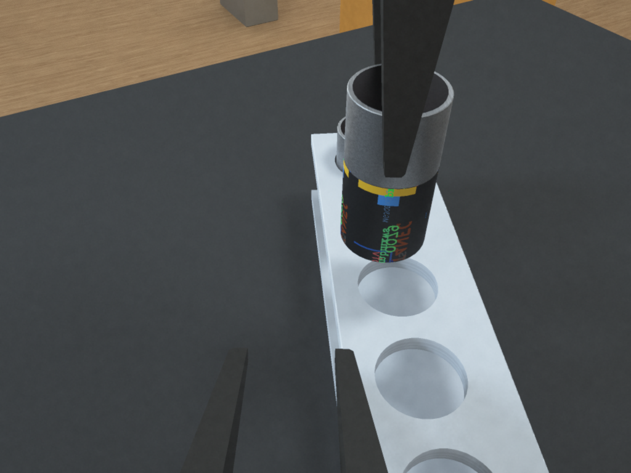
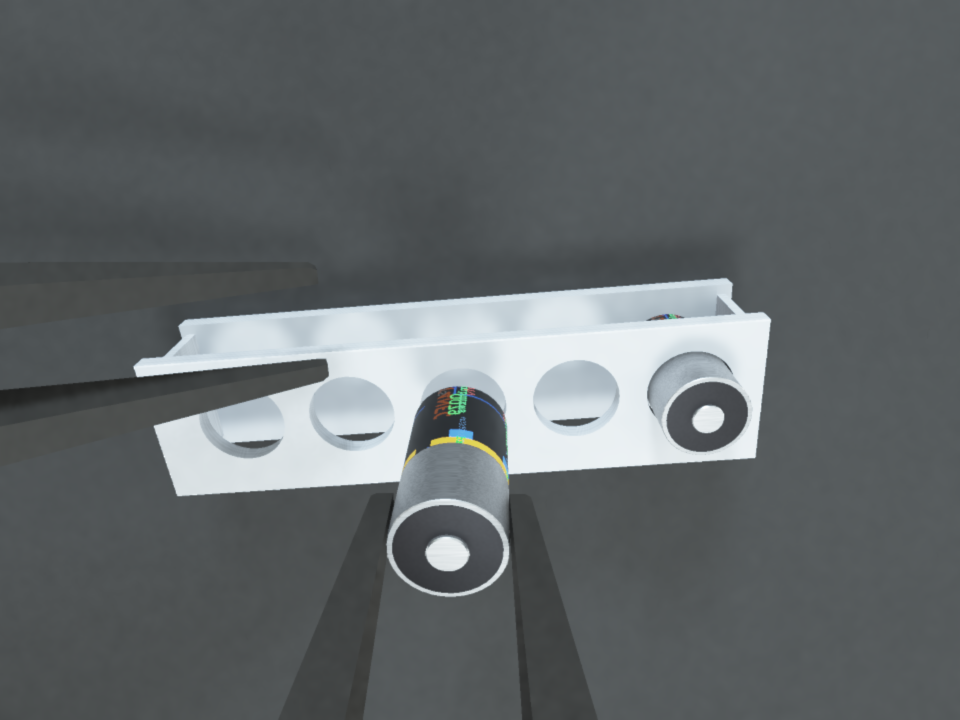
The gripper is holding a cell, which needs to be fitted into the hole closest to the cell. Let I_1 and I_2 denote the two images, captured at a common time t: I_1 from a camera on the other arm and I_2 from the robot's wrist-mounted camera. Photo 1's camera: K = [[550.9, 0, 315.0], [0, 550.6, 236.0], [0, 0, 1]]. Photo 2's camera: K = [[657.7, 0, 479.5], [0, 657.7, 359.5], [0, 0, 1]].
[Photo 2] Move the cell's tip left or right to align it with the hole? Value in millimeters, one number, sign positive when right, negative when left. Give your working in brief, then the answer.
Tip at [460, 427], hole at [463, 407]
Gap along the axis ≈ 24.7 mm
Pushed straight in, it lands at [462, 386]
Its miss has a component of 1.7 px left
Scale that way ≈ 3.19 px/mm
Offset = 1.7 / 3.19 = 0.5 mm
So: 0.5
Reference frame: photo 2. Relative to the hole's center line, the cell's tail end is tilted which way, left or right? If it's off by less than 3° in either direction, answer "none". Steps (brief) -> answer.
Tip at [460, 427]
50 mm back along its center line: [447, 551]
If it were straight, that would be at [452, 550]
The difference has a component of 5.1 px left
At about 4.8 px/mm, that's 5.1 / 4.8 = 1.1 mm
Its tail end leans asin(1.1 / 50) = 1° that way, so its tip points right
So: none
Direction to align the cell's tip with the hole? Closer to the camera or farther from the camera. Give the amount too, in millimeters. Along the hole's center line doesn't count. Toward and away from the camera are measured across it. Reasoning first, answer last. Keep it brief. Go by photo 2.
Photo 2: tip at [460, 427], hole at [463, 407]
Photo 1: tip at [382, 232], hole at [397, 284]
Let g be the gap along the axis, d the offset away from photo 2's camera, and s the offset to the right in photo 2
s ≈ -0.5 mm
In photo 2 it looks 5.6 mm out along the axis: 0.49 g + 0.87 d = 5.6
In photo 1 it looks 15.1 mm out along the axis: 0.66 g + 0.12 d + 0.74 s = 15.1
Solving: g = 24.8 mm, d = -7.5 mm
So: farther, 7.5 mm
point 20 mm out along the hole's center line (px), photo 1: [404, 242]
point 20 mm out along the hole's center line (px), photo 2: [461, 440]
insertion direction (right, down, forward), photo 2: [0.00, -0.42, 0.91]
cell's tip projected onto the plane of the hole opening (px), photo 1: [376, 284]
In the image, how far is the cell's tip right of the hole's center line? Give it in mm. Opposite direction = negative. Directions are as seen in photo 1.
-7.2
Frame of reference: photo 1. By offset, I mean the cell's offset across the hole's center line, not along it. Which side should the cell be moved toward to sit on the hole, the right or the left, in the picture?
right
